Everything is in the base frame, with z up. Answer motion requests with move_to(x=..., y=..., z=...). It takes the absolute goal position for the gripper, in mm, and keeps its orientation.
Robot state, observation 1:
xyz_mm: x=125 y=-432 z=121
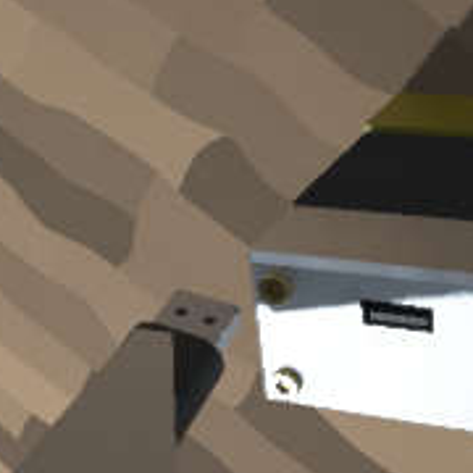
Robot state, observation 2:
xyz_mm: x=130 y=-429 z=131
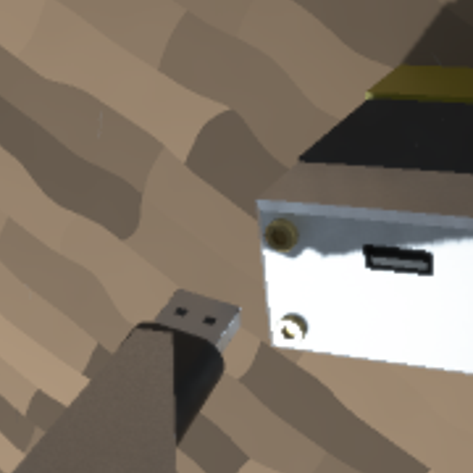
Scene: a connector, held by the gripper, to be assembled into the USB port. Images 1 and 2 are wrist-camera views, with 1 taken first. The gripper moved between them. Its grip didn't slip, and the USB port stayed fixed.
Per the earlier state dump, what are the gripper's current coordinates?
x=130 y=-429 z=131
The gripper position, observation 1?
x=125 y=-432 z=121
